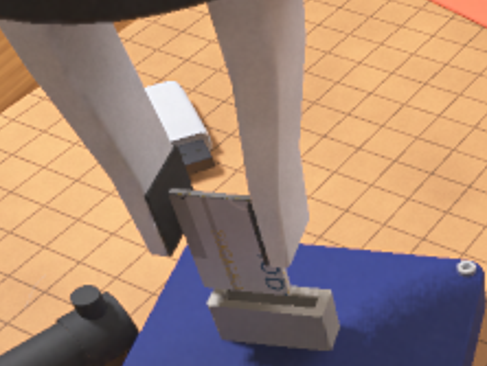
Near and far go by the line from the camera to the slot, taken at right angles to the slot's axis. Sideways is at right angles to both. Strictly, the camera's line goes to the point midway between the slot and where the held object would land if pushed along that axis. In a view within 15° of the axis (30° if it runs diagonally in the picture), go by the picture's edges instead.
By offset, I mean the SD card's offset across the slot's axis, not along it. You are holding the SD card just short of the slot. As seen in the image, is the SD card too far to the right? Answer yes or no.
No
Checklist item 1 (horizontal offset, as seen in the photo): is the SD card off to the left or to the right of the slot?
Left
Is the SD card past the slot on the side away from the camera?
Yes
